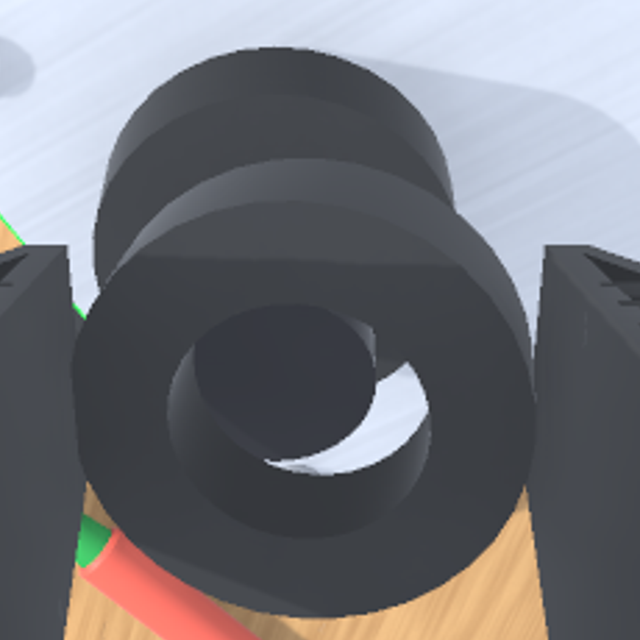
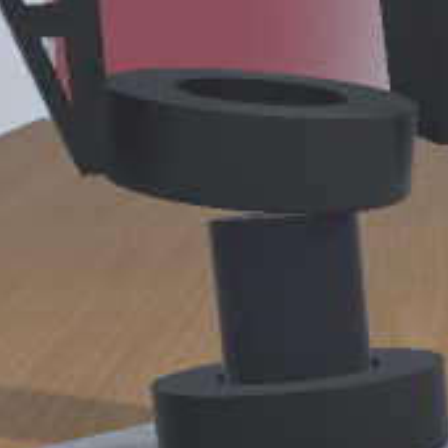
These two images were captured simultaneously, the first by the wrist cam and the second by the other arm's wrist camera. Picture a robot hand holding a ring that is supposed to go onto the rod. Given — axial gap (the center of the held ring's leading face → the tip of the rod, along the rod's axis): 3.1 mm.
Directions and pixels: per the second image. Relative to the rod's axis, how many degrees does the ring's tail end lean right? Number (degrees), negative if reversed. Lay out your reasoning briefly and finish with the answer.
Leading end at (257, 180)
10 mm back along its center line: (263, 59)
If it were straight, that would be at (244, 59)
The difference has a component of 19.2 px right
At about 12.21 px/mm, that's 19.2 / 12.21 = 1.6 mm
Its tail end leans asin(1.6 / 10) = 9° that way, so its leading end points left
=> 9
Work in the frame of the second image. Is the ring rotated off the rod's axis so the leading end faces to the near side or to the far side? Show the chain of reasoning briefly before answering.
If it were straight, the ring would be seen about 89° from end-on
It's seen about 79° from end-on
Its tail end leans 89 - 79 = 10° to the near side, so its leading end points to the far side
=> far side
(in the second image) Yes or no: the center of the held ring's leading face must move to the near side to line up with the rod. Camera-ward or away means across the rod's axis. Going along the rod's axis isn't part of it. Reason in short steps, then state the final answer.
The second image: leading end at (257, 180), rod at (282, 213)
The first image: leading end at (313, 368), rod at (273, 383)
Let g be the gap along the axis, d the offset away from the second image's camera, and s the offset to the right in the second image
s ≈ -1.9 mm
In the second image it looks 2.9 mm out along the axis: 1.0 g + 0.04 d = 2.9
In the first image it looks -1.0 mm out along the axis: 0.61 g + 0.78 d - 0.11 s = -1.0
Solving: g = 3.1 mm, d = -3.9 mm
=> no
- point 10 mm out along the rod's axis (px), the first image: (270, 490)
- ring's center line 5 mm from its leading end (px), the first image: (303, 406)
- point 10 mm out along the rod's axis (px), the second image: (270, 96)
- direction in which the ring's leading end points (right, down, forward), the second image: [-0.09, 0.94, 0.32]
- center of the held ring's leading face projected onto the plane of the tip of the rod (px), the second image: (260, 217)
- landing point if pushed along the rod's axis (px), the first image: (313, 337)
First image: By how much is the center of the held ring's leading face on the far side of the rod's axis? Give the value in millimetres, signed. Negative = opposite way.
-3.6
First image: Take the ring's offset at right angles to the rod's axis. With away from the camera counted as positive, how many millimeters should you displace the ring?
3.6 mm
